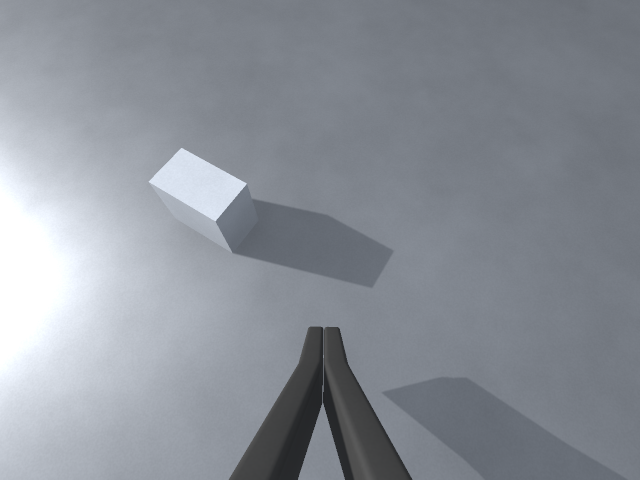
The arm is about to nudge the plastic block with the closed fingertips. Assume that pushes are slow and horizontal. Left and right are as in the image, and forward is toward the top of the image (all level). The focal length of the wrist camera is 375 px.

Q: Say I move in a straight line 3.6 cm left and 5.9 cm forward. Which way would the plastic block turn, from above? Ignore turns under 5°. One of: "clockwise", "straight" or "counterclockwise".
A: counterclockwise

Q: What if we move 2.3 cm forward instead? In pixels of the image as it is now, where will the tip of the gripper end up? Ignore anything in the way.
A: (323, 286)

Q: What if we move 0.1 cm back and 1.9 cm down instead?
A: (323, 359)

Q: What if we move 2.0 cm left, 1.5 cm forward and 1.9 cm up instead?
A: (262, 291)

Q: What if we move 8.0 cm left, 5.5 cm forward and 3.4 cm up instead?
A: (89, 165)

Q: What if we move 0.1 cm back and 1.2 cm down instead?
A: (323, 355)

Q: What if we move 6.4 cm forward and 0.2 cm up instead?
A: (323, 194)
